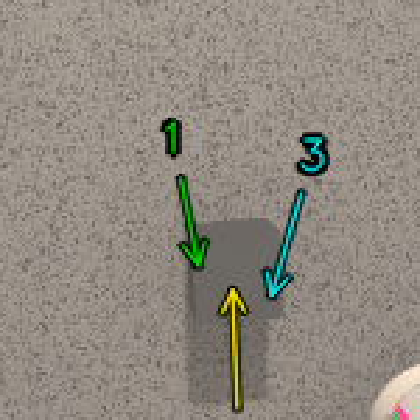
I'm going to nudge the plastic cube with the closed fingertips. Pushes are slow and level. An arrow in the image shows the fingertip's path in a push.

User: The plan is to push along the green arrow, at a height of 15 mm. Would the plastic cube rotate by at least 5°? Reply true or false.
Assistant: true
